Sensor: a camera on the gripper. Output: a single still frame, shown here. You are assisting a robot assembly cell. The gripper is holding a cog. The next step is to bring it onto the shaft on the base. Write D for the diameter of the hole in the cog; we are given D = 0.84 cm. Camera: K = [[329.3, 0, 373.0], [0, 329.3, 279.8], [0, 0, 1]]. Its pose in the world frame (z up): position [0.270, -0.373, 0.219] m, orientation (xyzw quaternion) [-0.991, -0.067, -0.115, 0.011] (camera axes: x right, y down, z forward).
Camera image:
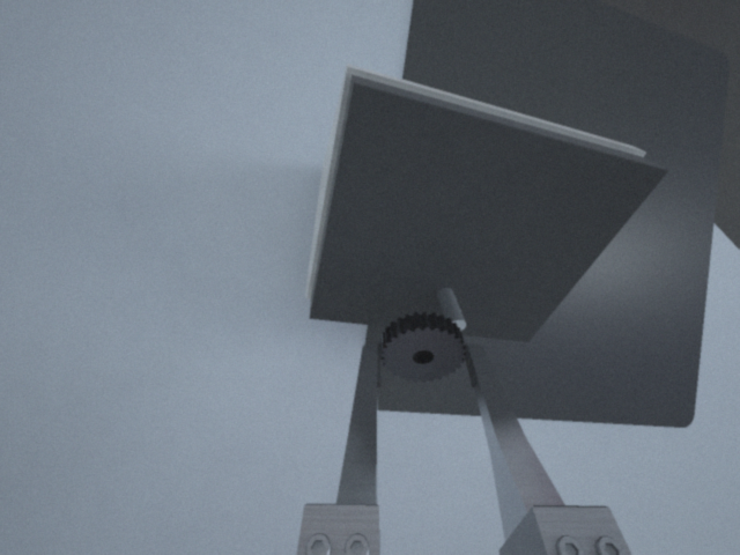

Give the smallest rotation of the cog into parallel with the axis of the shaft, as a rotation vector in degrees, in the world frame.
[0, 5, 4]

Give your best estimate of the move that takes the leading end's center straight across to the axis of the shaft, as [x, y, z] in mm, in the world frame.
[16.9, 3.0, 2.6]

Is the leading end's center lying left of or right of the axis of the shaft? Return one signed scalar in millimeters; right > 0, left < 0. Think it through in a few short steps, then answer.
Leading end at [421, 341], shaft at [457, 326]
Gap along the axis ≈ 7.0 mm
Pushed straight on, it lands at [417, 328]
Its miss has a component of 38.5 px left
Scale that way ≈ 2.35 px/mm
Offset = 38.5 / 2.35 = 16.4 mm
Answer: -16.4

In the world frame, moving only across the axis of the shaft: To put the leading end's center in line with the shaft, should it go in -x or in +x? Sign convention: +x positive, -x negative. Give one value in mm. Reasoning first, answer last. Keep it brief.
Move right ≈ 16.3 mm, along [0.84, 0.42, 0.35]
Move away from the camera ≈ 6.0 mm, along [0.55, -0.64, -0.54]
x: 16.3 × 0.84 + 6.0 × 0.55 = 17.0 mm
Answer: 17.0

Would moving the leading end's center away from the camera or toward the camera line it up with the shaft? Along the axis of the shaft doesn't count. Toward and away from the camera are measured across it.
away

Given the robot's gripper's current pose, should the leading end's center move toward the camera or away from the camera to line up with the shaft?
away

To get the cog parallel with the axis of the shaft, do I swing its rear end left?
no

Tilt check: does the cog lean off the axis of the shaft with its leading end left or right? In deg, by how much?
right, 5°

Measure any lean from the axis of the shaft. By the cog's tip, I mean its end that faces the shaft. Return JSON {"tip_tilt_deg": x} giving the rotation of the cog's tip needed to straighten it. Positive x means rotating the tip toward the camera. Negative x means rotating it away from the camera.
{"tip_tilt_deg": 3}

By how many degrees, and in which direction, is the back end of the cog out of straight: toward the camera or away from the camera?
3°, toward the camera

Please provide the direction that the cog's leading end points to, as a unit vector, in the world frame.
[0.11, 0.64, -0.76]

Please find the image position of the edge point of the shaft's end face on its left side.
[448, 328]

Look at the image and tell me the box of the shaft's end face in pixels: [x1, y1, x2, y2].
[448, 320, 466, 331]

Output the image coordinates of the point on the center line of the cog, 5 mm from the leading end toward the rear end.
[422, 350]

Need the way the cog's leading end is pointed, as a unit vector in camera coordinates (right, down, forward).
[0.01, -0.62, 0.79]

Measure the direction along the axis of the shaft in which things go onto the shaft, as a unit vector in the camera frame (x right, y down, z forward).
[-0.09, -0.63, 0.77]

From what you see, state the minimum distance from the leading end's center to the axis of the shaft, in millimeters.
17.4 mm
